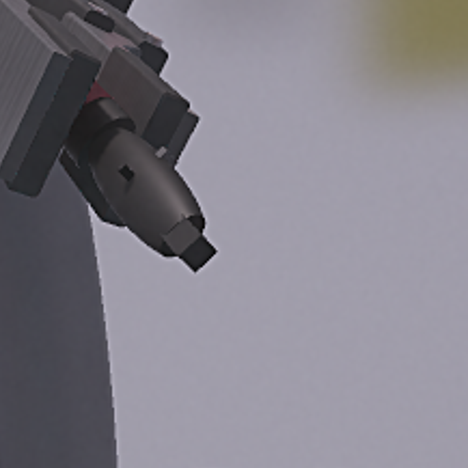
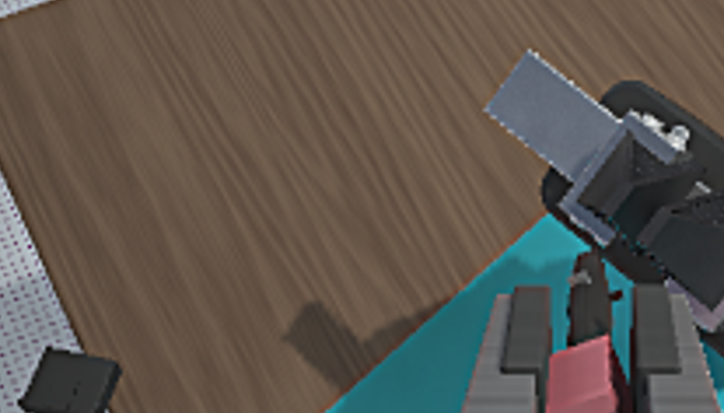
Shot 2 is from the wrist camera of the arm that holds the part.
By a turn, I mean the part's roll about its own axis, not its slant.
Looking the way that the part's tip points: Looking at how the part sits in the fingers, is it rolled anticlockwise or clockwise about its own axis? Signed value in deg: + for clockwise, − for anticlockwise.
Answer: -21

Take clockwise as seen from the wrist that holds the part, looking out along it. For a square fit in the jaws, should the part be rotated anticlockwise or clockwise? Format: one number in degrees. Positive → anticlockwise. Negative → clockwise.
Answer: -21

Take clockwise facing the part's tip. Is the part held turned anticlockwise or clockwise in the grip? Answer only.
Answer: clockwise
